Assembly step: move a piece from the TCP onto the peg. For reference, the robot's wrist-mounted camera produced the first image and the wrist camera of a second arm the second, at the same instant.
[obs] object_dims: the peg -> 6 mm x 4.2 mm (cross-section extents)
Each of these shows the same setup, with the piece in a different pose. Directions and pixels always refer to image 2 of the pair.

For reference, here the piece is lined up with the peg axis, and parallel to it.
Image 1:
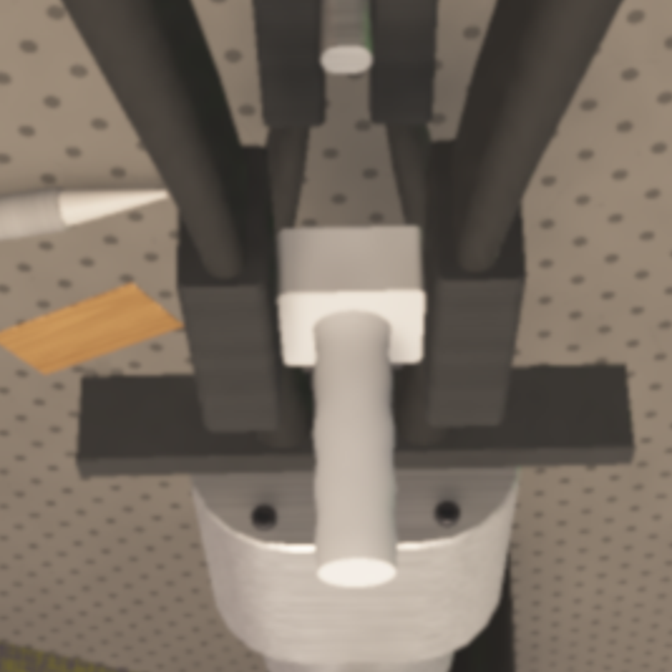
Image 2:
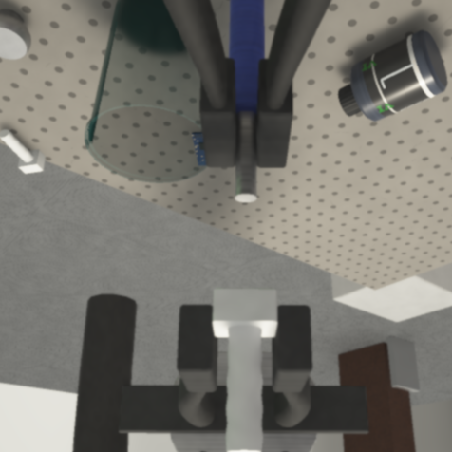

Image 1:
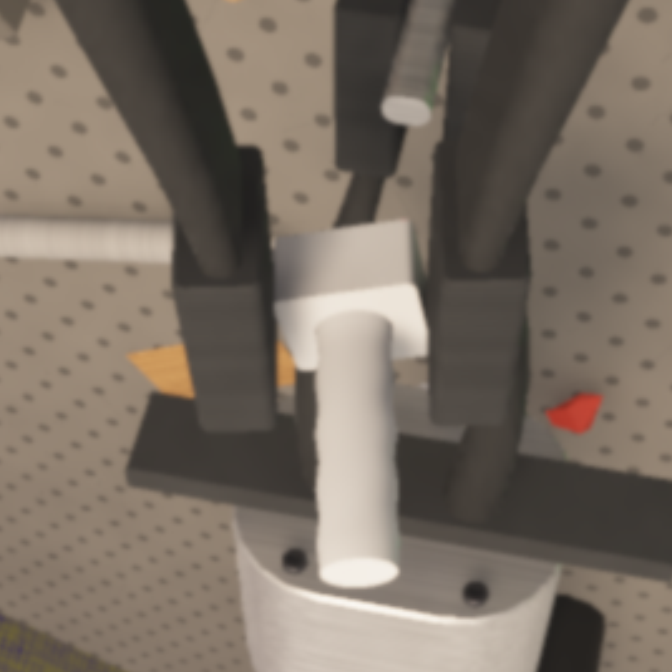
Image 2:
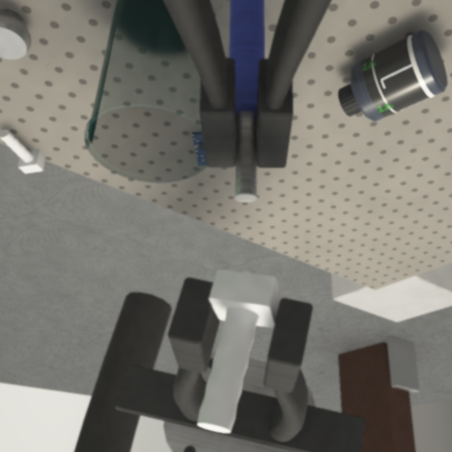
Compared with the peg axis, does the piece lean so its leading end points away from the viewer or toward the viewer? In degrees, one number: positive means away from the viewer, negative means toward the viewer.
4
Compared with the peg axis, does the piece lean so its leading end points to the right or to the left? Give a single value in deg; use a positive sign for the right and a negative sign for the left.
13
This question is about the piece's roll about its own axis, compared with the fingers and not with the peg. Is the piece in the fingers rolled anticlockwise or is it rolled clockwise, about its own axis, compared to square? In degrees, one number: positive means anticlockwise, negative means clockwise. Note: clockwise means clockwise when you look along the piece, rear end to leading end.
10
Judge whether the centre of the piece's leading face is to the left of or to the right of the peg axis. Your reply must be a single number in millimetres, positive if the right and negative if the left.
1
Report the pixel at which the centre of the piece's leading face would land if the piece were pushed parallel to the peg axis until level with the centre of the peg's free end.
(250, 200)

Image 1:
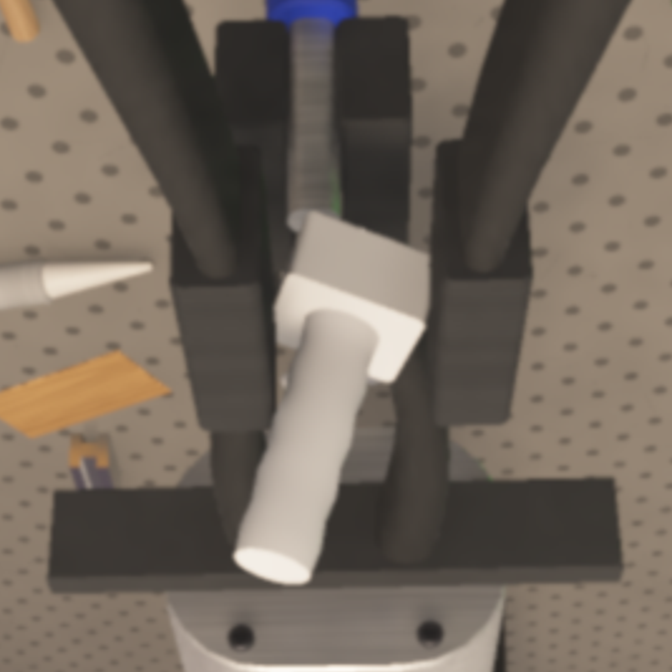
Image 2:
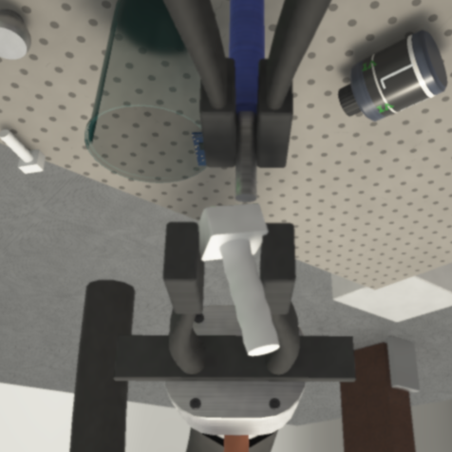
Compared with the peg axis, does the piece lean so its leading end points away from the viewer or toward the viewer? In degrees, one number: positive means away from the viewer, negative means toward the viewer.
1
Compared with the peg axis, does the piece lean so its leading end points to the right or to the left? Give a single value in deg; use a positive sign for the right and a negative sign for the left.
-15
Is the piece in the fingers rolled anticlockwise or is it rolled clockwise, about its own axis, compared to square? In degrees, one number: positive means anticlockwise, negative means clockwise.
-16
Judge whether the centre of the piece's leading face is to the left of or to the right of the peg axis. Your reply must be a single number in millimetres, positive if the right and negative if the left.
-5
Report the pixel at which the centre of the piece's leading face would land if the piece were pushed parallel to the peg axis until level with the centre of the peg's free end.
(227, 197)

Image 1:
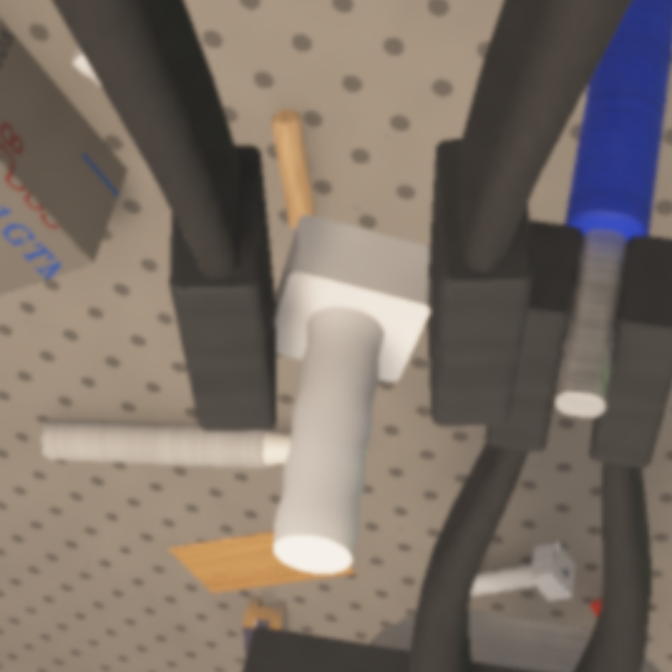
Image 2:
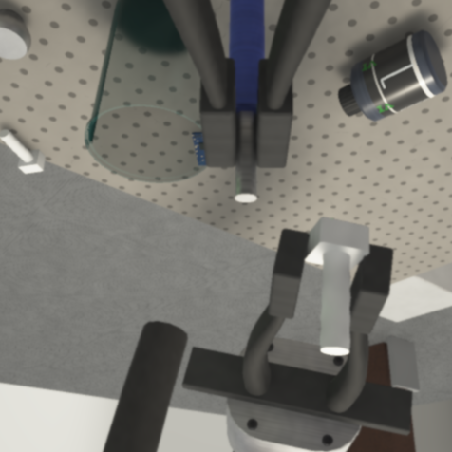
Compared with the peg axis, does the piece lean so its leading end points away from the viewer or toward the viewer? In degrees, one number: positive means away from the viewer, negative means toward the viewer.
3
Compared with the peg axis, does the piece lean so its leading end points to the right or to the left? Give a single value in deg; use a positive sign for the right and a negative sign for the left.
4
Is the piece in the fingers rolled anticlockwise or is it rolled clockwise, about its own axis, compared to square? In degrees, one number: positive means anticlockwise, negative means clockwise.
-15
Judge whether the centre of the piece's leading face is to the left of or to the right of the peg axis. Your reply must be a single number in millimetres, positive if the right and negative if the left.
26
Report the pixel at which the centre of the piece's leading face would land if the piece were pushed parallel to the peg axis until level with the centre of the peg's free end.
(336, 228)

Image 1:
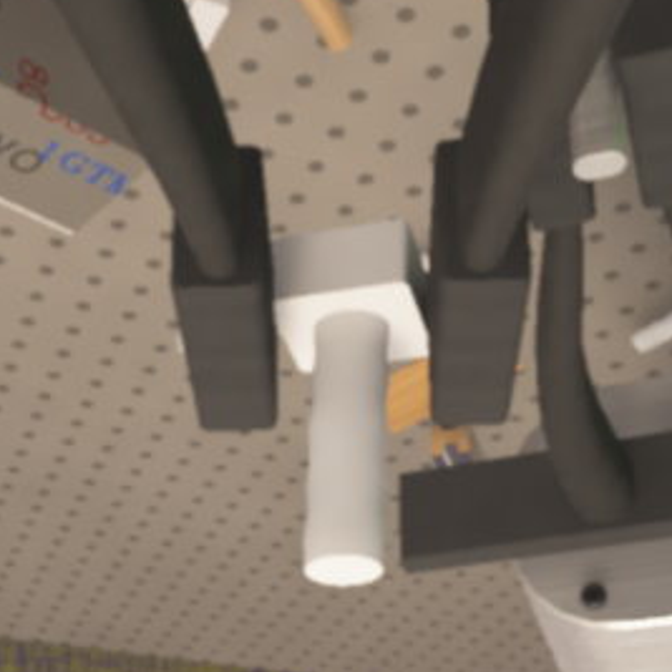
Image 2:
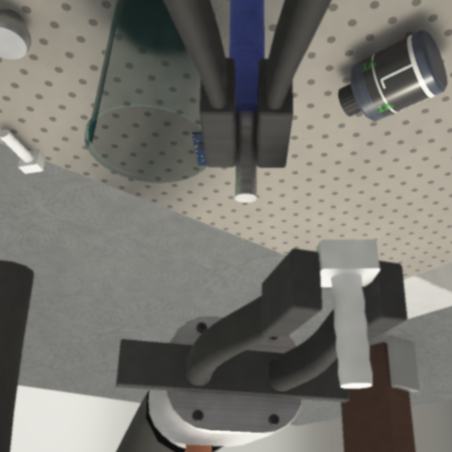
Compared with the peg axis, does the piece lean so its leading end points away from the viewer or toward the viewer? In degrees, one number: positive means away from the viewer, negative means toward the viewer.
-2
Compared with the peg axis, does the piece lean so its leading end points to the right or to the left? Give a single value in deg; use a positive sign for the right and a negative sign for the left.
-2
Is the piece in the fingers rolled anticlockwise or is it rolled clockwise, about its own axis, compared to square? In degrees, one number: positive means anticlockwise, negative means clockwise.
14
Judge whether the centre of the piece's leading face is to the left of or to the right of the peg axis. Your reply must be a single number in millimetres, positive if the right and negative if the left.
27
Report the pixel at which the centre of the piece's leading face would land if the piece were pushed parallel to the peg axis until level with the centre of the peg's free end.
(341, 211)

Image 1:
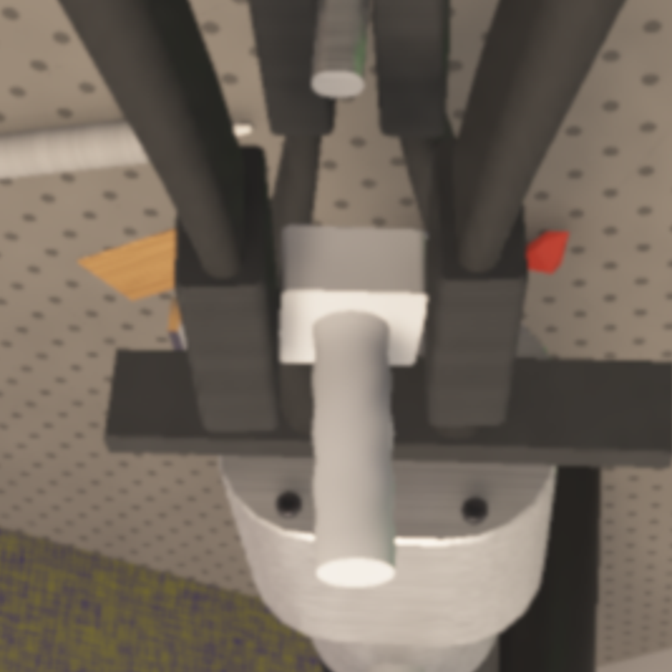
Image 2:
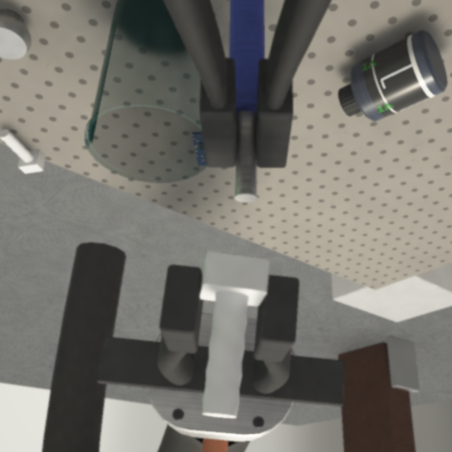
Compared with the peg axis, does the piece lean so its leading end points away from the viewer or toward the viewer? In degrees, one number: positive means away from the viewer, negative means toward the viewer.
-4
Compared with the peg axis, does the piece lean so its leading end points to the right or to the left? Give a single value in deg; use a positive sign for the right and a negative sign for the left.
5
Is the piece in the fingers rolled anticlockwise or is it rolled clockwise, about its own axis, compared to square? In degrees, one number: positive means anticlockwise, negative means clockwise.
-5
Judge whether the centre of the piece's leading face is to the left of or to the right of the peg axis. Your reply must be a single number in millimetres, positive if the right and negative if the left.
-3
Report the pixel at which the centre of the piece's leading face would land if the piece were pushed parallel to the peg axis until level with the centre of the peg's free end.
(236, 191)
